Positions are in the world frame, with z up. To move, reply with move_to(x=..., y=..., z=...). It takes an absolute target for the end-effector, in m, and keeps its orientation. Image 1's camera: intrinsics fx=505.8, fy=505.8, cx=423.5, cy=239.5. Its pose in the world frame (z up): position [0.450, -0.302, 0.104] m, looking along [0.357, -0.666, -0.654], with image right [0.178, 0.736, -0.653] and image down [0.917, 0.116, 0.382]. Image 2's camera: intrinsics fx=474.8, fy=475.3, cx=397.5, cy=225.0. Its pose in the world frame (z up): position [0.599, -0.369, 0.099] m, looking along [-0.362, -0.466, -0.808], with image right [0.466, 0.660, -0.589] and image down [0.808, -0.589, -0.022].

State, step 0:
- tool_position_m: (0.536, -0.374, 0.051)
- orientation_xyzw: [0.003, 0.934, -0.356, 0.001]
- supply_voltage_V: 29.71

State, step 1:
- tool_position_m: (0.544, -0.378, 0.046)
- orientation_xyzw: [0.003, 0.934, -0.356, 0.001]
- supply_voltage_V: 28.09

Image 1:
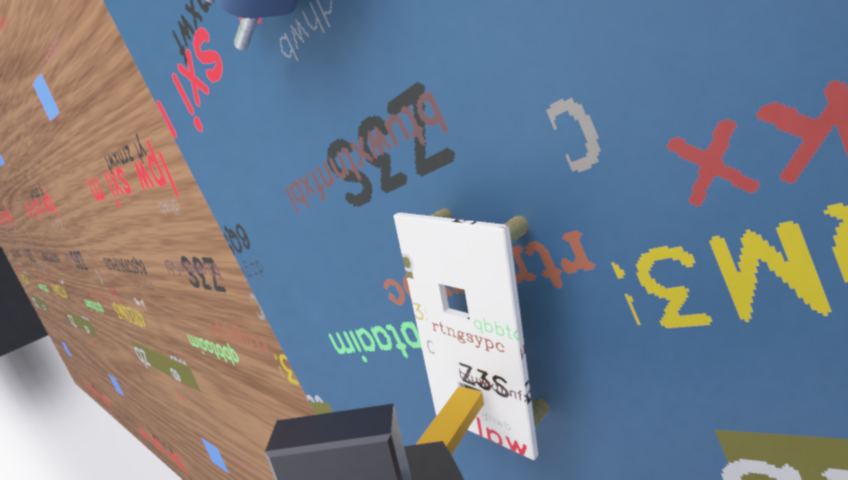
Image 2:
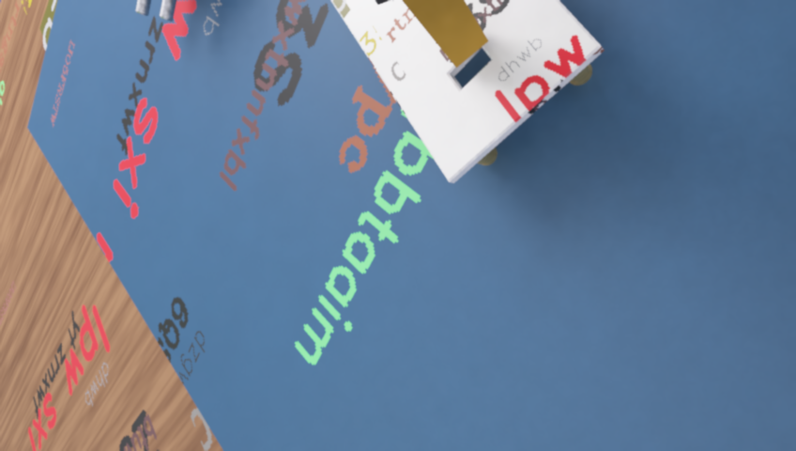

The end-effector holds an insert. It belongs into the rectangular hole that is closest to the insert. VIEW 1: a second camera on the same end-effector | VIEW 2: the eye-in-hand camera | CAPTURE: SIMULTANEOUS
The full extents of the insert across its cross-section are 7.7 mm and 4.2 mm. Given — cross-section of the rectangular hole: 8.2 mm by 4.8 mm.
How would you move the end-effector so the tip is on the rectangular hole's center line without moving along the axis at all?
move_to(x=0.546, y=-0.380, z=0.046)

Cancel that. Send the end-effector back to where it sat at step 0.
move_to(x=0.536, y=-0.374, z=0.051)

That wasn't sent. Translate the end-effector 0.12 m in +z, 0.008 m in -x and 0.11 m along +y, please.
move_to(x=0.536, y=-0.268, z=0.166)
